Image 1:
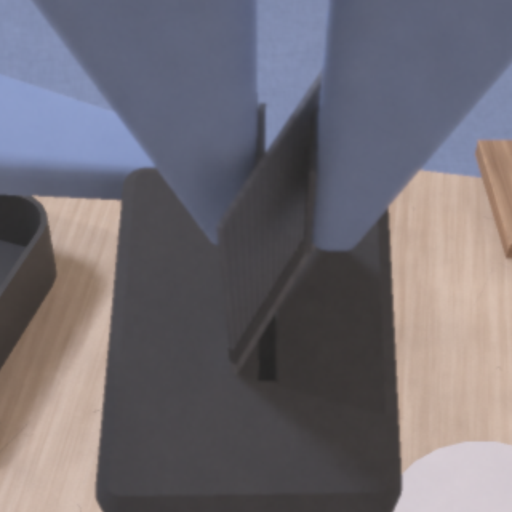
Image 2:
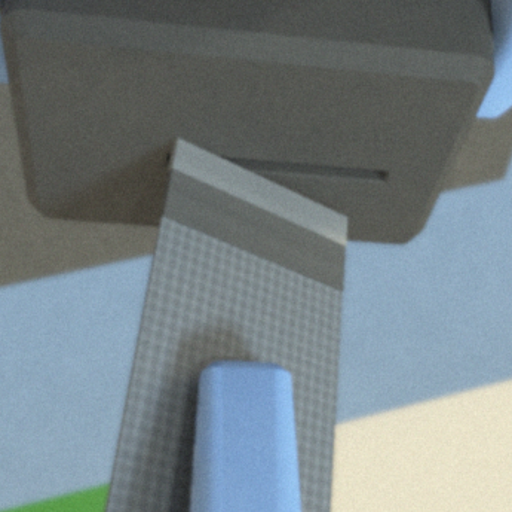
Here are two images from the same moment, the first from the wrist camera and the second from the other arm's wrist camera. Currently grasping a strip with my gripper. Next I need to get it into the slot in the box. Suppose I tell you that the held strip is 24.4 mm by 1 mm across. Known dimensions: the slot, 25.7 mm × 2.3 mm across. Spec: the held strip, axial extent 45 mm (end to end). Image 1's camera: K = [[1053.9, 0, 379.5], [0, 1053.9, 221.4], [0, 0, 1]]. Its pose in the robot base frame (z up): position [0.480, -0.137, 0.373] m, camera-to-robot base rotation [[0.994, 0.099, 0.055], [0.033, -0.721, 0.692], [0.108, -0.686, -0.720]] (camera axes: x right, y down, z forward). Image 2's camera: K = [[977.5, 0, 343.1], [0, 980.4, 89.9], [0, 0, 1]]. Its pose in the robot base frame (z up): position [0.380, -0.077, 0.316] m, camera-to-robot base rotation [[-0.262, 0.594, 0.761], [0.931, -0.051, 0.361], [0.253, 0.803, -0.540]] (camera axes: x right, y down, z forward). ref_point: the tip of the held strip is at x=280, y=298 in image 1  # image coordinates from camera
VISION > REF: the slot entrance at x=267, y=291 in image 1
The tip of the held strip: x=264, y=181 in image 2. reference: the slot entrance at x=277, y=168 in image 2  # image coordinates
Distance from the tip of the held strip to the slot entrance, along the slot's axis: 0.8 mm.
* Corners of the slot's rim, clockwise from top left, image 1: x=260, y=210, x=276, y=210, x=274, y=380, x=257, y=380
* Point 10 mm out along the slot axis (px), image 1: x=267, y=259
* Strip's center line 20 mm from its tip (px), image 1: x=281, y=237
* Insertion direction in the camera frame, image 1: [-0.10, 0.48, 0.87]
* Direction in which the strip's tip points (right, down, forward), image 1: [-0.09, 0.43, 0.90]
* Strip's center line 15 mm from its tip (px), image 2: x=251, y=298
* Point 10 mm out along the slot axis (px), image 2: x=274, y=244
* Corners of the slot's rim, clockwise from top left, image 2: x=166, y=153, x=387, y=172, x=383, y=182, x=166, y=164
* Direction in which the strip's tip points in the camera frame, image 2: [0.05, -0.78, 0.62]
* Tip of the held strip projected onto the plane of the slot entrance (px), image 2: x=265, y=175
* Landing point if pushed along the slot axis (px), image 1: x=280, y=300
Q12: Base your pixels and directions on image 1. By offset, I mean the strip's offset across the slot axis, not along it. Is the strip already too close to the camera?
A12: Yes
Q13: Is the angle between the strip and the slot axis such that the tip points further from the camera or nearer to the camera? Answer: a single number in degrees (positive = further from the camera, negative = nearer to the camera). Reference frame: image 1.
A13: 3
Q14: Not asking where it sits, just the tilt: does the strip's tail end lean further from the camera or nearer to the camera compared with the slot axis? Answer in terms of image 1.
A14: Nearer
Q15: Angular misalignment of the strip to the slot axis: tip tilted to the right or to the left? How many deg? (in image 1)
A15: 0°
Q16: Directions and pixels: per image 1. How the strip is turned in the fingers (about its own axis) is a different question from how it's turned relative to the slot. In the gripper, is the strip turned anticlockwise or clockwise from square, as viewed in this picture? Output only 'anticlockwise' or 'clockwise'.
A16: clockwise
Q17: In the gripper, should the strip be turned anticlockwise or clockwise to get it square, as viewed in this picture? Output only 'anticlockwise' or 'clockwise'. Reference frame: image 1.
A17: anticlockwise
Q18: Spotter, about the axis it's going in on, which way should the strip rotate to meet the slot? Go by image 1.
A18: Counterclockwise
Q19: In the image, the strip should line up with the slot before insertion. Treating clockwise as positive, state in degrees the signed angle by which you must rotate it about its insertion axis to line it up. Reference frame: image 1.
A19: -30°
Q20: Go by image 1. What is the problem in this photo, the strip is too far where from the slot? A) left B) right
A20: B
